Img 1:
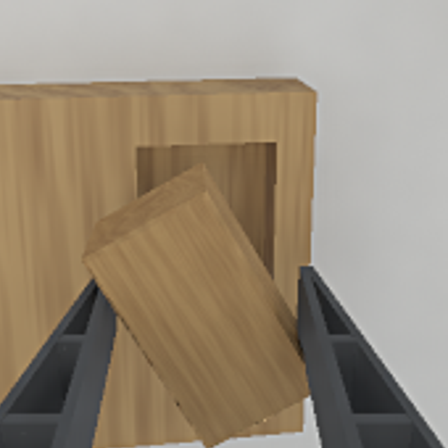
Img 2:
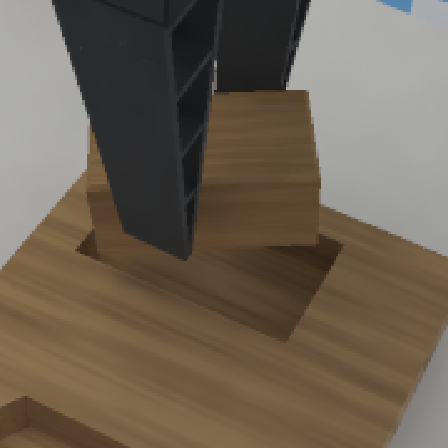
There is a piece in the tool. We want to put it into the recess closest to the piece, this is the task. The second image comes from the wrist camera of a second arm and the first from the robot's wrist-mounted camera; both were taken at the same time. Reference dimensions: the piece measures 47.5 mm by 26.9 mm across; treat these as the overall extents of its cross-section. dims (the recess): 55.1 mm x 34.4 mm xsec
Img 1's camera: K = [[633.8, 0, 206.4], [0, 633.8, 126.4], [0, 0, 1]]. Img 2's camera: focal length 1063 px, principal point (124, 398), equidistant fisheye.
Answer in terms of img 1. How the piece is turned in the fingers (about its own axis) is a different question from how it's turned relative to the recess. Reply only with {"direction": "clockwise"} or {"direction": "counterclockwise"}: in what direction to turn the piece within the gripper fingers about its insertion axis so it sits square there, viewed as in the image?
{"direction": "clockwise"}
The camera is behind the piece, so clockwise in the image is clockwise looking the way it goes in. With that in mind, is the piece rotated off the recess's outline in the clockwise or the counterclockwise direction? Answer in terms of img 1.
It's rotated off in the counterclockwise direction.
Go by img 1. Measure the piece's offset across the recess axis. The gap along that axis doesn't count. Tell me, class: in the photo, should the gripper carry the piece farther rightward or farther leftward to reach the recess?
It should carry it farther rightward.
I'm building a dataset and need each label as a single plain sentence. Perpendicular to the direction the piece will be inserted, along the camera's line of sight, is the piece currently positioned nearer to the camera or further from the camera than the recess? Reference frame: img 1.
It is positioned nearer to the camera.
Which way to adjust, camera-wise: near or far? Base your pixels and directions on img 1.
Far.
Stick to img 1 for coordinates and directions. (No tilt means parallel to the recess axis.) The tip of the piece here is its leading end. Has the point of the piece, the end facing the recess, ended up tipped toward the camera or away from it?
Away from it
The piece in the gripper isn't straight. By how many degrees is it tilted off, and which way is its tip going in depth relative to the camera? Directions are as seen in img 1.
4°, tip away from the camera
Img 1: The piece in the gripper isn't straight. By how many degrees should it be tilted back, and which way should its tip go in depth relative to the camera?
4°, tip toward the camera
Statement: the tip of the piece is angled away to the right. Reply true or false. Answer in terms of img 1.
true
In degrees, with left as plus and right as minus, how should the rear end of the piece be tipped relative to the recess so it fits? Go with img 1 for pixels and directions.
-4°
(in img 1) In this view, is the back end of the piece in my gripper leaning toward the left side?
Yes
